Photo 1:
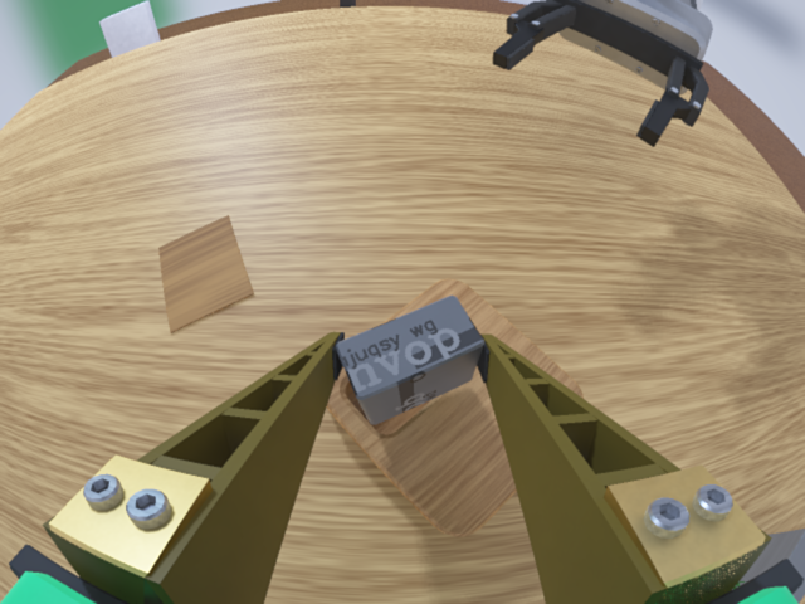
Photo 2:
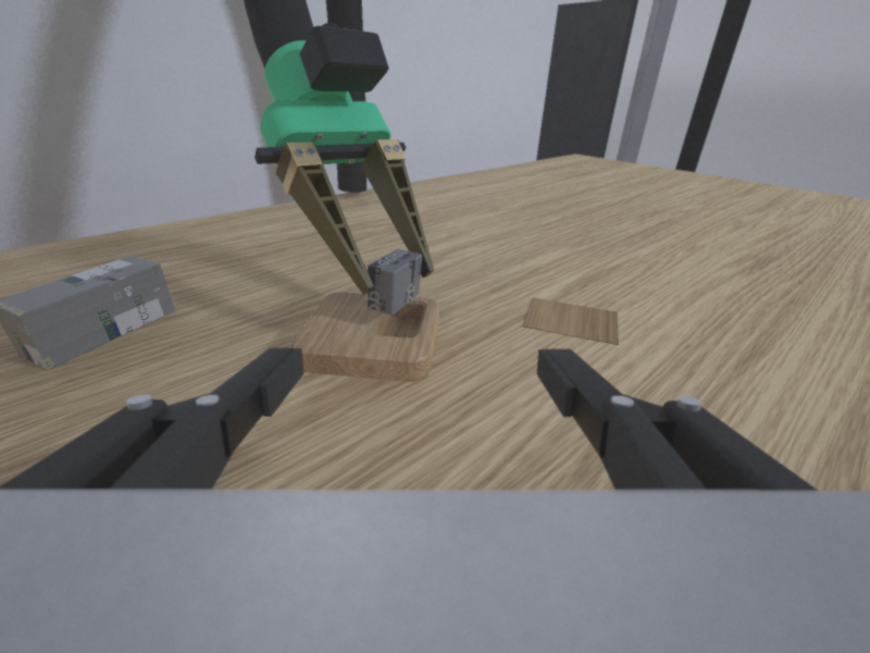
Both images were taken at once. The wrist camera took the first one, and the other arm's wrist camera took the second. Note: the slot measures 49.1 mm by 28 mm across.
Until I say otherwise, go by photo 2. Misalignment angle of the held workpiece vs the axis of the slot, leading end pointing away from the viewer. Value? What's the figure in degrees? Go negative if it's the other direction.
-1
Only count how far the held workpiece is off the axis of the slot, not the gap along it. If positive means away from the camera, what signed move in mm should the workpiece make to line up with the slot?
-4.4 mm
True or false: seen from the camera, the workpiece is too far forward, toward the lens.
False
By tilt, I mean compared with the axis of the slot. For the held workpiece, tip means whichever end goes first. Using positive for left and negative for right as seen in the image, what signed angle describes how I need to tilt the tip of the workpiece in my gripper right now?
-4°
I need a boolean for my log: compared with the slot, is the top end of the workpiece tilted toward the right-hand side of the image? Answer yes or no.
yes
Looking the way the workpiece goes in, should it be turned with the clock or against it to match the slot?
Against it
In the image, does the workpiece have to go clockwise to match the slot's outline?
No.
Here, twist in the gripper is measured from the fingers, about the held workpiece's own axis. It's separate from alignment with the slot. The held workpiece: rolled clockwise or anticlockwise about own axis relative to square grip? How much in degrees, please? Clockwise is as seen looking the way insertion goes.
26 deg anticlockwise
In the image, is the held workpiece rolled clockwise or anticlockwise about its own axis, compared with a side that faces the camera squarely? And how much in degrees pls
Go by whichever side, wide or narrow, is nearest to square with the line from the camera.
27 deg clockwise
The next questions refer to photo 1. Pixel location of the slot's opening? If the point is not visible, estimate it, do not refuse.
x=407, y=374
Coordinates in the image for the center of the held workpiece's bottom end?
x=412, y=380
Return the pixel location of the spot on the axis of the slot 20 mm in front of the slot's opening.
x=409, y=354
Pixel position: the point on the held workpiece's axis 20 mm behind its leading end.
x=410, y=358
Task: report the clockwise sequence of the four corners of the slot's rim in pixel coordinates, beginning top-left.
x=338, y=387, x=427, y=316, x=474, y=360, x=384, y=439
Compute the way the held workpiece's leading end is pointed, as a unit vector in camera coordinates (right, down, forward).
[0.05, 0.54, 0.84]
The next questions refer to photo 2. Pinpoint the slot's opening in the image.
x=401, y=317
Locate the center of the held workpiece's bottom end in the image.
x=394, y=300
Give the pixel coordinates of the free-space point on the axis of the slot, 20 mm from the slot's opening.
x=400, y=291
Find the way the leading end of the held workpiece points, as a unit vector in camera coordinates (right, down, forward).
[-0.09, 0.87, 0.48]
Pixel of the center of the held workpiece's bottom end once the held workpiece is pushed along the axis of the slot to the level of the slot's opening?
x=394, y=314
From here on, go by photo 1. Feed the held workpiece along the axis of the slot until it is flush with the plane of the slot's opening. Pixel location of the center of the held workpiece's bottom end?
x=411, y=389
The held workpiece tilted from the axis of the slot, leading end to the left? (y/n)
no
